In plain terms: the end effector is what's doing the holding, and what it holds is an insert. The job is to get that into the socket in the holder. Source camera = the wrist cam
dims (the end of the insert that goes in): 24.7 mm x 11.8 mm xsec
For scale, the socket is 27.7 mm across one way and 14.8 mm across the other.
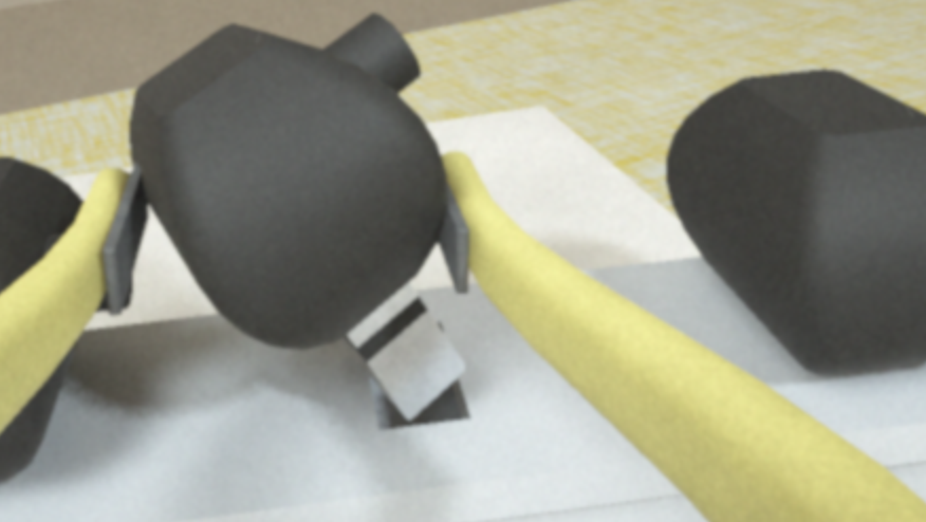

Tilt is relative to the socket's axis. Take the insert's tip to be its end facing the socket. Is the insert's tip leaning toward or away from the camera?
It's leaning away from the camera.
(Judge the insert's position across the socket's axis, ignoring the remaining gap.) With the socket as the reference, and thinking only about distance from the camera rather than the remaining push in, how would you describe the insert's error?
Closer to the camera than the target
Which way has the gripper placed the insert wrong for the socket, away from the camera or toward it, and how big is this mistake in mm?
Toward the camera, 5 mm.
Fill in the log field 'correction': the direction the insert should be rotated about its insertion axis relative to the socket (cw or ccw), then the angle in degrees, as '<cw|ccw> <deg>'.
cw 19
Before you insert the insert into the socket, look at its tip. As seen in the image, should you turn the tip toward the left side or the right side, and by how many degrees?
The left side, 26 degrees
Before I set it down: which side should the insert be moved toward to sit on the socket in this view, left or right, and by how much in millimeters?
Right, 1 millimeter
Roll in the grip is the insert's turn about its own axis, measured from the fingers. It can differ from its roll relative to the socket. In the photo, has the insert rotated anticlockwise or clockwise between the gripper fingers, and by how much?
It has rotated 19° anticlockwise between the fingers.
